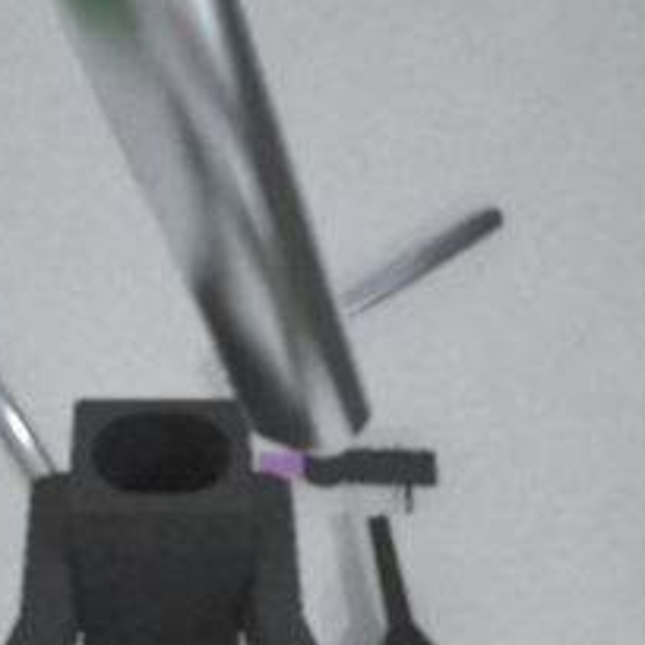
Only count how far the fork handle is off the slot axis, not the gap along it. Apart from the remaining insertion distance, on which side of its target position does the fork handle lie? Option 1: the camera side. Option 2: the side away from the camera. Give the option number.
2
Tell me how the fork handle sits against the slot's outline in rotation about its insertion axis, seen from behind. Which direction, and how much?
Clockwise, 27.0 degrees
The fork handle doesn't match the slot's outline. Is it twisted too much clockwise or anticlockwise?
clockwise
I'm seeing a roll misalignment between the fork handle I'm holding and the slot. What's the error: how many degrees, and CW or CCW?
27.0° CW
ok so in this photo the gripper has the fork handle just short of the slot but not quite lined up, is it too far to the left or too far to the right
too far to the right
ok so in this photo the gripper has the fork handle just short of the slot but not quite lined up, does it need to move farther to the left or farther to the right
farther to the left
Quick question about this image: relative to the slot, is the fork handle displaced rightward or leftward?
It's displaced rightward.
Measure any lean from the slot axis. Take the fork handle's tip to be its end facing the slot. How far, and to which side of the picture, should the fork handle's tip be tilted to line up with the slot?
19.6° to the left
